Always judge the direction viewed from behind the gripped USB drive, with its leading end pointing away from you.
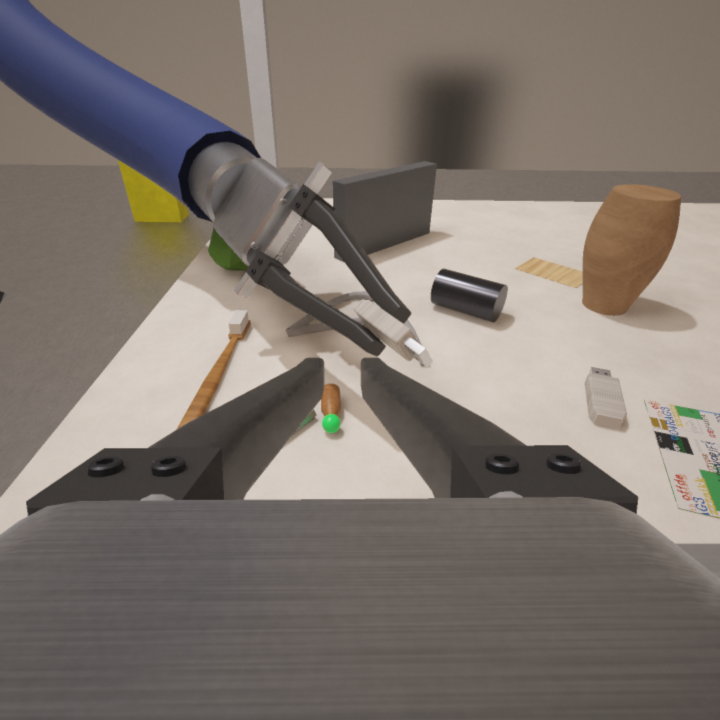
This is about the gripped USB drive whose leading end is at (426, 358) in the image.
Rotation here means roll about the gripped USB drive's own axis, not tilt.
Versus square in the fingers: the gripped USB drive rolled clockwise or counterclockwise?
counterclockwise
